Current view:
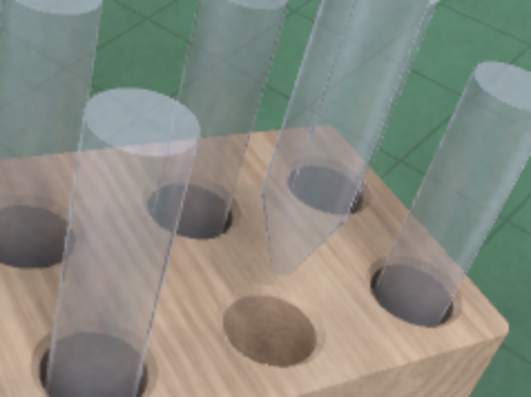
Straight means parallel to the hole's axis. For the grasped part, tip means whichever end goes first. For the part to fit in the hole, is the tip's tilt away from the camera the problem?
No

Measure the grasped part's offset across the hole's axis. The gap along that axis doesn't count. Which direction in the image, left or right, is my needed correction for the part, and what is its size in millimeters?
Right, 2.2 mm

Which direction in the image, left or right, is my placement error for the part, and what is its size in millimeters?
Left, 2.2 mm

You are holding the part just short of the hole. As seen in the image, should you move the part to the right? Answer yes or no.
Yes
